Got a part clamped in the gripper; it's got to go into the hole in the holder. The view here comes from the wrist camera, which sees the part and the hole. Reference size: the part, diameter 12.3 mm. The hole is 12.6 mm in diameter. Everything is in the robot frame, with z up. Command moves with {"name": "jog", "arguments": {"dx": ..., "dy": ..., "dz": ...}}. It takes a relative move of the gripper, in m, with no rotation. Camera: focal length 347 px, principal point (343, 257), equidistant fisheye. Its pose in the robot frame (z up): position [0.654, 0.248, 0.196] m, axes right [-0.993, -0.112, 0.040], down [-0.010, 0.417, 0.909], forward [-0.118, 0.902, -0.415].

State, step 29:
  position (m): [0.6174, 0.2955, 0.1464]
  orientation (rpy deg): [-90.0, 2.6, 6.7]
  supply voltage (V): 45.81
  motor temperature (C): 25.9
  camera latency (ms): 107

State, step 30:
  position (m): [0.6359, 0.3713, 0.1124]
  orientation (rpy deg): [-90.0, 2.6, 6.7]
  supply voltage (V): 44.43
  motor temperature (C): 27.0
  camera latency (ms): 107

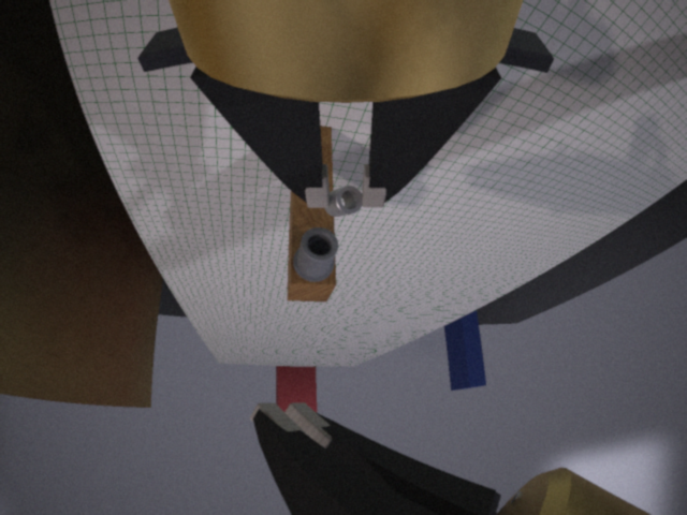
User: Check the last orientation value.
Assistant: [-90.0, 2.6, 6.7]
